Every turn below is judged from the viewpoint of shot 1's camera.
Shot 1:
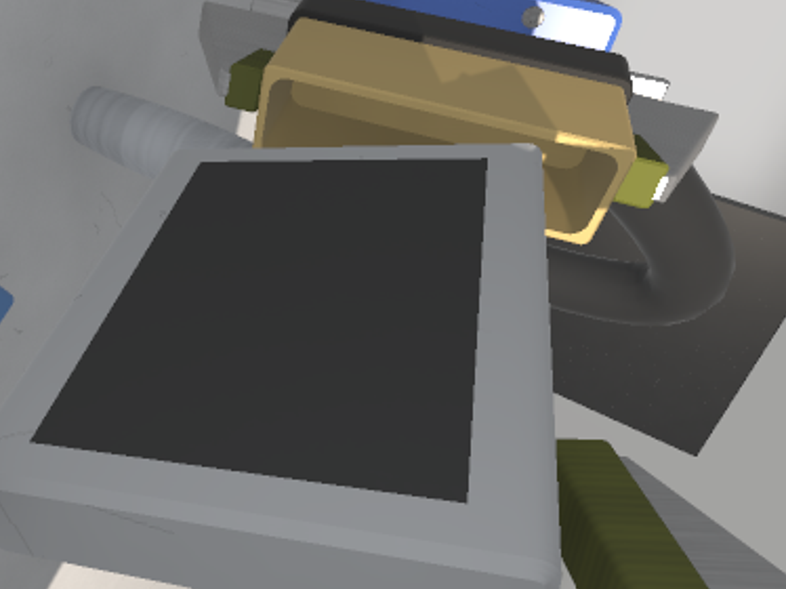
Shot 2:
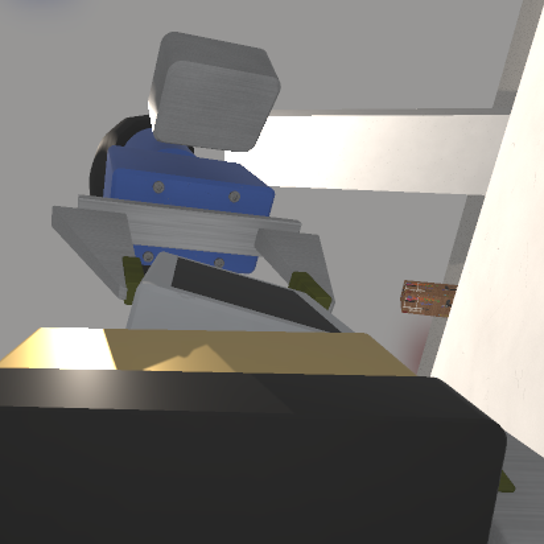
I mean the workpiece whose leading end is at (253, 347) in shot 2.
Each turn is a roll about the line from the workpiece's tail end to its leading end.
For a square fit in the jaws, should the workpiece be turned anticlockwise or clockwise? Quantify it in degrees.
9 degrees clockwise
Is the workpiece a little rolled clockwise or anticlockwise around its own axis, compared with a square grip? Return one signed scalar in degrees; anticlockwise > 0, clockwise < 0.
+9
